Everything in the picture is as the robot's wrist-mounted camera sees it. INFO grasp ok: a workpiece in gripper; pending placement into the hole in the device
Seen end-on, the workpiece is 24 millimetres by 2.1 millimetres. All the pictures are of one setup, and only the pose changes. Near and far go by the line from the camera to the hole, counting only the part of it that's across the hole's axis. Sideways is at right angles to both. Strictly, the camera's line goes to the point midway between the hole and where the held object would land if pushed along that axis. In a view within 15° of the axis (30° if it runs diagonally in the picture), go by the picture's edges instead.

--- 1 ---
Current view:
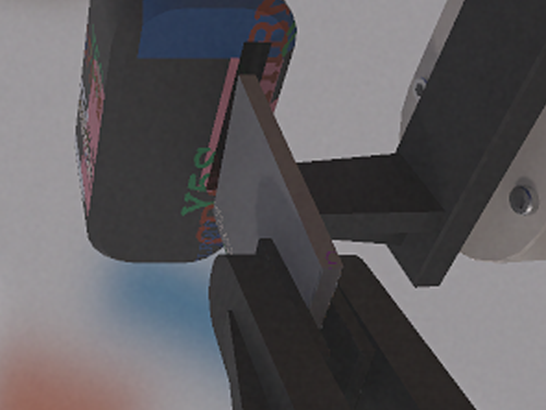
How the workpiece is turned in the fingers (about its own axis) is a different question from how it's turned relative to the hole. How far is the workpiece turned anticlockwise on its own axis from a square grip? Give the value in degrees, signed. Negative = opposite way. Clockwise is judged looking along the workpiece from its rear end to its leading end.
4
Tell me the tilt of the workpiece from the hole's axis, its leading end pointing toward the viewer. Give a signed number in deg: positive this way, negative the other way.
0
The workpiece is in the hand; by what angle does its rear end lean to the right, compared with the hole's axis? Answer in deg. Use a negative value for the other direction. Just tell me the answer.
0
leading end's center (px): [232, 146]

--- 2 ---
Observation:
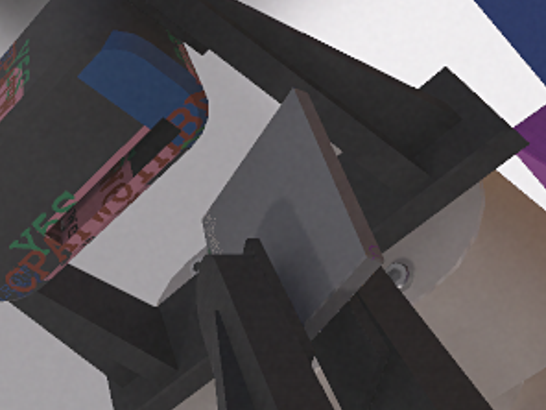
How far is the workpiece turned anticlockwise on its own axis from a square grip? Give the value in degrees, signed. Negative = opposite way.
-19
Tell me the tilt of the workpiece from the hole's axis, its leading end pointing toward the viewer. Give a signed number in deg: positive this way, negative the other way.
0
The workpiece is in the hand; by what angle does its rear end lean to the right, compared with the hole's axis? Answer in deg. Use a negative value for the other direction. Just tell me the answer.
-5
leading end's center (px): [251, 159]

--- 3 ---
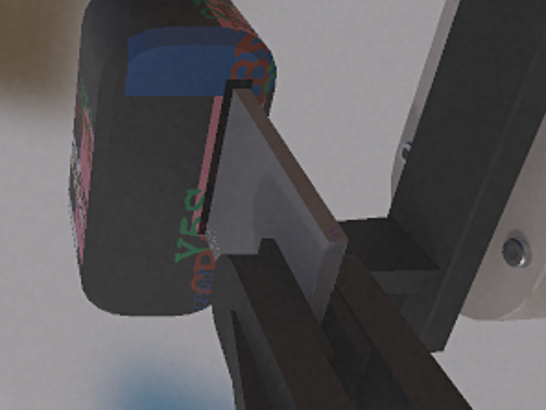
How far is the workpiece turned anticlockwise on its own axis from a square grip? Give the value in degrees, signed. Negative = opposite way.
0
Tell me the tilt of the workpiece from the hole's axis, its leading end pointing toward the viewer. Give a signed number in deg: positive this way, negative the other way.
0
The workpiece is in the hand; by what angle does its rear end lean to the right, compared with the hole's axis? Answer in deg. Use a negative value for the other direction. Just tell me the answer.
0
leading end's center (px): [225, 165]
